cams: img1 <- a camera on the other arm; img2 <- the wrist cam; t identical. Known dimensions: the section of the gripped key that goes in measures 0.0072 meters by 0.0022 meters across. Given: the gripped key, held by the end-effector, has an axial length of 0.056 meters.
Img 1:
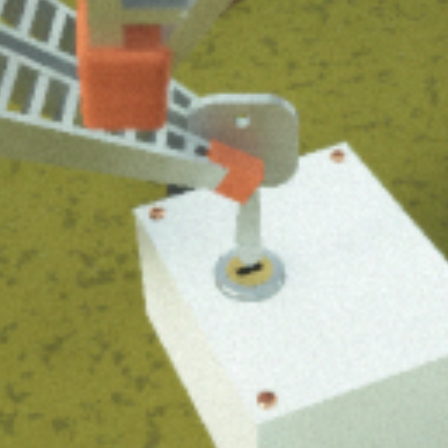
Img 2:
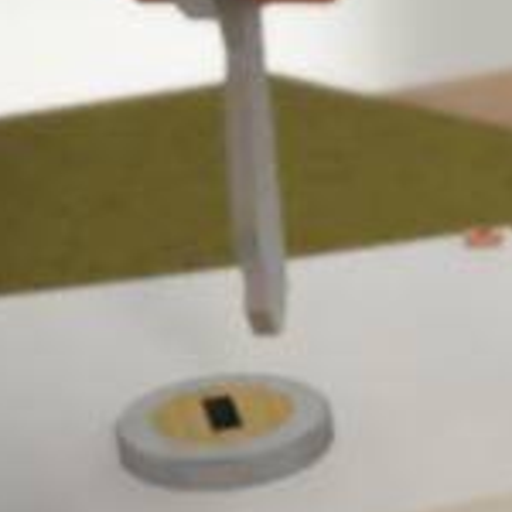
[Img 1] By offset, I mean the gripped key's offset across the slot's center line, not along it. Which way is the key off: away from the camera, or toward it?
toward
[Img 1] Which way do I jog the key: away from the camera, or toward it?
away
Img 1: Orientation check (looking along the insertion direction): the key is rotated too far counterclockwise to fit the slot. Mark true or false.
False
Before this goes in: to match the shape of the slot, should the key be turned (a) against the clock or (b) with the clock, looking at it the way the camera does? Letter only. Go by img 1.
a
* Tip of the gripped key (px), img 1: (248, 262)
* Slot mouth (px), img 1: (249, 269)
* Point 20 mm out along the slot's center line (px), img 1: (247, 216)
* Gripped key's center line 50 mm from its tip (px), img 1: (242, 117)
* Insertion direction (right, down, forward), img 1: [0.09, 0.79, 0.60]
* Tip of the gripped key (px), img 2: (269, 331)
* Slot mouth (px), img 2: (221, 413)
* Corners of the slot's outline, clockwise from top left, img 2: (200, 399), (230, 394), (245, 427), (212, 432)
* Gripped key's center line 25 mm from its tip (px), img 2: (240, 50)
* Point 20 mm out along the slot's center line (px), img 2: (194, 201)
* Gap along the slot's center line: 8 mm
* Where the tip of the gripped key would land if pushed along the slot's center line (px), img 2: (280, 413)
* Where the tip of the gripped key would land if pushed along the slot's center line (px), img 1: (249, 283)
